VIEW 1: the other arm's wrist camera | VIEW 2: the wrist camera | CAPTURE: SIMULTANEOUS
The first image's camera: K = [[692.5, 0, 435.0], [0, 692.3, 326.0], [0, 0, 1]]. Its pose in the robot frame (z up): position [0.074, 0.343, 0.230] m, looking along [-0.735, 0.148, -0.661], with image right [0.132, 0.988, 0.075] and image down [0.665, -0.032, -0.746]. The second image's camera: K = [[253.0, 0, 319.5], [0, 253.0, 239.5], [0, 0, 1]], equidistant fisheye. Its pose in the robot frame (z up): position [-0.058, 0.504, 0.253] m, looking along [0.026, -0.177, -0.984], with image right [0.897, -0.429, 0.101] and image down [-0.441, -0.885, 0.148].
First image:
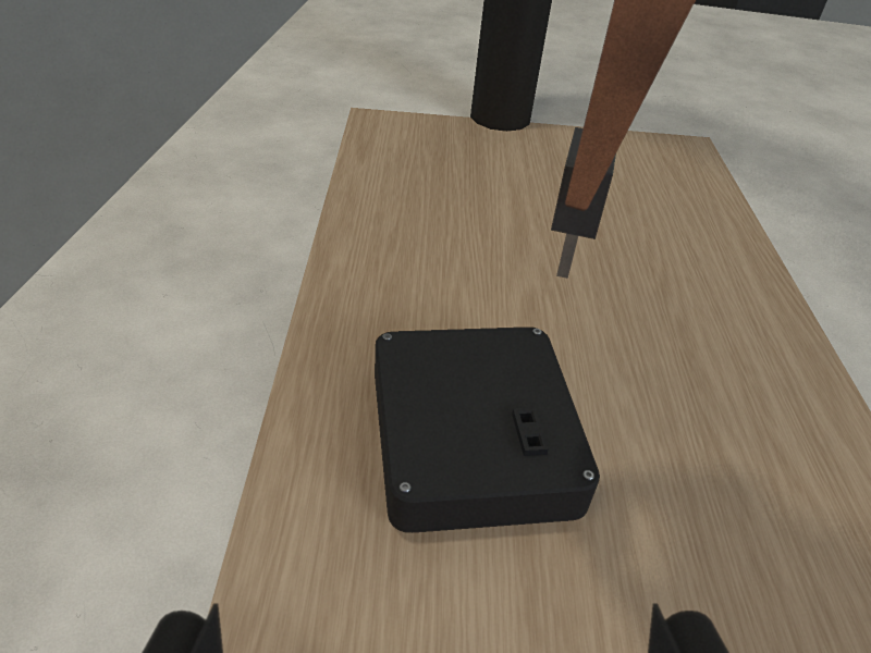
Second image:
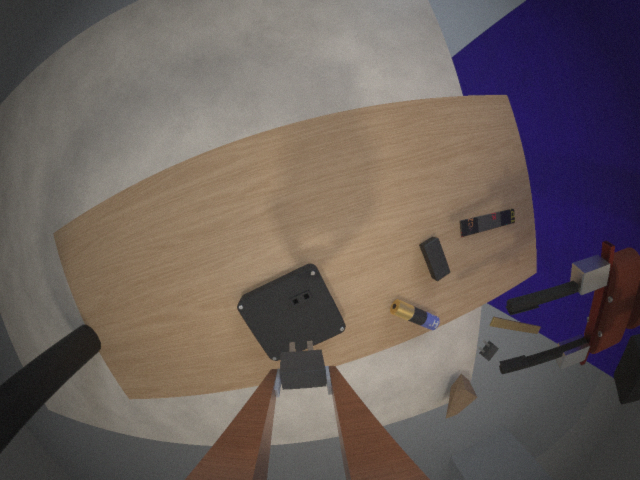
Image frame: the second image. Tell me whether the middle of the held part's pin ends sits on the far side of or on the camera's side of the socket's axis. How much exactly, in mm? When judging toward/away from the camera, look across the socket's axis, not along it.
Far side, 2.2 mm
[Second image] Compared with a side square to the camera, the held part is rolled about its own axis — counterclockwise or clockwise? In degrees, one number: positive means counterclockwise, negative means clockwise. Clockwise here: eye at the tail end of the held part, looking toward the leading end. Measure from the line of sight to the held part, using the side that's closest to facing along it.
2
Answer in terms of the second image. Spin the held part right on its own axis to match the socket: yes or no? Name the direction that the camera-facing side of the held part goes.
No
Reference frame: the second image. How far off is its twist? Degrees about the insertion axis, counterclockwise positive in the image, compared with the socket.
-23
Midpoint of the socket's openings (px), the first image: [530, 428]
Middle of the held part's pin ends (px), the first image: [565, 263]
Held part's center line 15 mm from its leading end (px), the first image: [574, 223]
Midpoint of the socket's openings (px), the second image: [300, 299]
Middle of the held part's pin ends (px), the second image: [301, 343]
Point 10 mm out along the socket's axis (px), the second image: [301, 303]
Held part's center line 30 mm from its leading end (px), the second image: [302, 369]
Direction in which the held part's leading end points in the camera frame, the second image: [-0.10, -0.15, 0.98]
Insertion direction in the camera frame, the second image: [-0.10, -0.15, 0.98]
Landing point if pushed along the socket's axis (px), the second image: [298, 301]
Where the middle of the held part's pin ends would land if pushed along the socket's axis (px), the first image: [525, 422]
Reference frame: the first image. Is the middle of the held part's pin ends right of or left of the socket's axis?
Left
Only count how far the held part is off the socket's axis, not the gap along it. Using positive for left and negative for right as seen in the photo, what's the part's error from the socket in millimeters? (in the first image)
+2.2 mm
